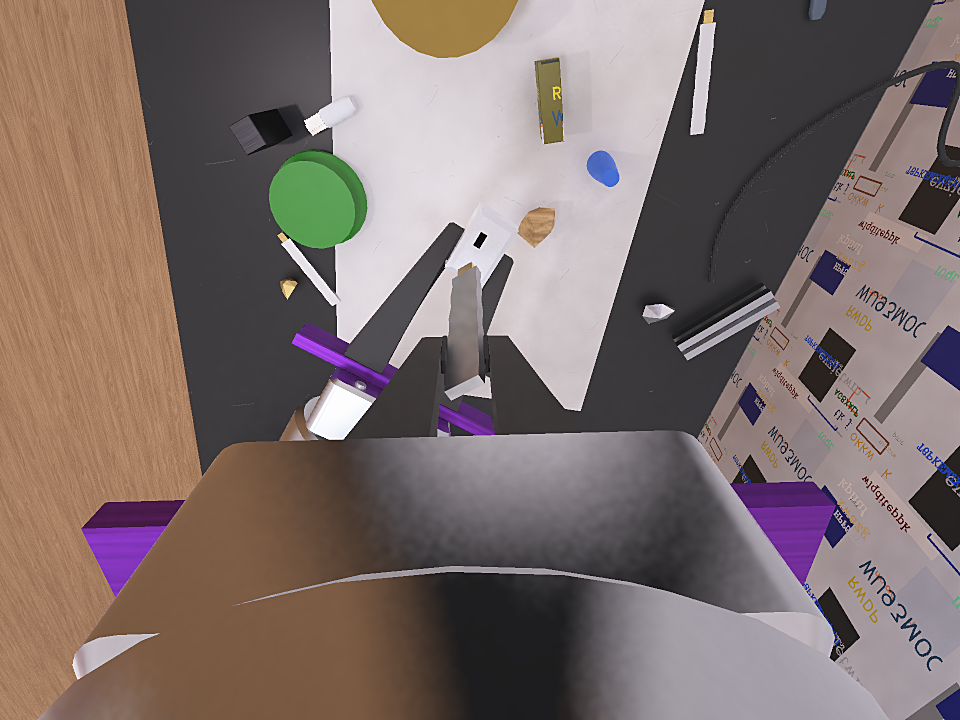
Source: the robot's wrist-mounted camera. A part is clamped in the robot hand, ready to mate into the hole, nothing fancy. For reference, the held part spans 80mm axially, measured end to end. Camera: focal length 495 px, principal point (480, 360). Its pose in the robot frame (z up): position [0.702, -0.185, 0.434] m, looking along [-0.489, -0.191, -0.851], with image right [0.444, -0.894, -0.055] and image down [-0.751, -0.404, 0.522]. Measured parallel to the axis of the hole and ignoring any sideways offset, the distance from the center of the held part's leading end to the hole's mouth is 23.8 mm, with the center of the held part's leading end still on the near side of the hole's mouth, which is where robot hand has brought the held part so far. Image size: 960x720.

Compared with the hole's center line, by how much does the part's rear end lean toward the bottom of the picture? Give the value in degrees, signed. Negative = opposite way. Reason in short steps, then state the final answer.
Tip at (466, 268)
50 mm back along its center line: (465, 330)
If it were straight, that would be at (466, 314)
The difference has a component of 16.5 px toward the bottom of the picture
At about 3.15 px/mm, that's 16.5 / 3.15 = 5.2 mm
Its rear end leans asin(5.2 / 50) = 6° that way, so its tip points toward the top of the picture
So: 6

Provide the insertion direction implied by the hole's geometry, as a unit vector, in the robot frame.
[-0.12, 0.02, -0.99]

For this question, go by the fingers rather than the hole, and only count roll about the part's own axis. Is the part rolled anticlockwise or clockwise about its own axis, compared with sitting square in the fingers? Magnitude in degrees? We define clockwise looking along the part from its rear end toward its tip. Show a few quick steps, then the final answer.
Across its tip, its midline runs from (459, 272) to (473, 264)
Square in the fingers, that would run from (458, 268) to (474, 268)
So it's rolled about 30° anticlockwise
So: 30 degrees anticlockwise

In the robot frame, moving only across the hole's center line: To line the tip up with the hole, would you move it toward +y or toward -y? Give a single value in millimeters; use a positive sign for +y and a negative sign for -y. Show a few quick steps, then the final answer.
Move to the right ≈ 5.7 mm, along [0.44, -0.89, -0.08]
Move toward the bottom of the picture ≈ -5.4 mm, along [-0.89, -0.45, 0.10]
y: 5.7 × -0.89 + -5.4 × -0.45 = -2.6 mm
So: -2.6

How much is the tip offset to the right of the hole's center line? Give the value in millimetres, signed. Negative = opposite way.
-5.7

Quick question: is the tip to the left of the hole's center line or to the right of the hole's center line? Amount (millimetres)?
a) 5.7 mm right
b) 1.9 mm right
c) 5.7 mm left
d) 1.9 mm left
c

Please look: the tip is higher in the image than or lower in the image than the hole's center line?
lower

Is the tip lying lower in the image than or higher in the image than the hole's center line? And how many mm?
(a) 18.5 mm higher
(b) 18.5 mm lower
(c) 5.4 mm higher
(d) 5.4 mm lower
d

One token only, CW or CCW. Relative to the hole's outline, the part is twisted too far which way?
CW

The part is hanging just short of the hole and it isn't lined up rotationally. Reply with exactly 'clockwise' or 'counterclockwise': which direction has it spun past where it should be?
clockwise

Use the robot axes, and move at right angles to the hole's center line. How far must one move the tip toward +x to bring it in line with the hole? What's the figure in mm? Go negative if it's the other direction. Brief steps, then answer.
Move to the right ≈ 5.7 mm, along [0.44, -0.89, -0.08]
Move toward the bottom of the picture ≈ -5.4 mm, along [-0.89, -0.45, 0.10]
x: 5.7 × 0.44 + -5.4 × -0.89 = 7.3 mm
So: 7.3

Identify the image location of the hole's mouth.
(480, 240)

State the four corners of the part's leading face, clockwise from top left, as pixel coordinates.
(457, 269), (471, 261), (475, 267), (461, 275)

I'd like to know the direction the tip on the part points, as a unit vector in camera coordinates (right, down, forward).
[-0.02, -0.53, 0.85]

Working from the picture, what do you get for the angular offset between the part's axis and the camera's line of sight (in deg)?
21

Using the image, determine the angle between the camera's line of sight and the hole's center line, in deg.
12
